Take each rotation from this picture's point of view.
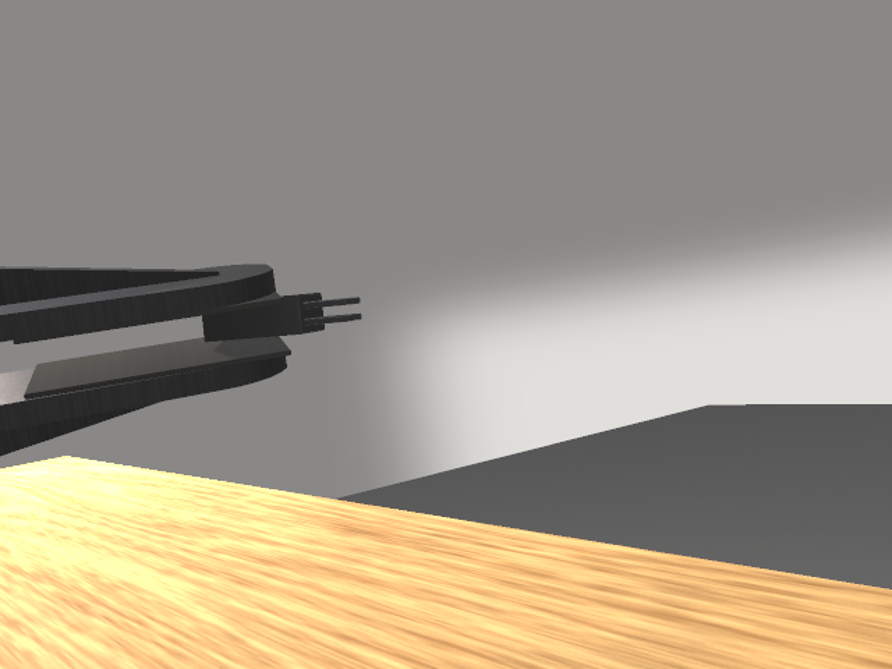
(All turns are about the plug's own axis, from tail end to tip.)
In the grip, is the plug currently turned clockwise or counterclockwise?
clockwise
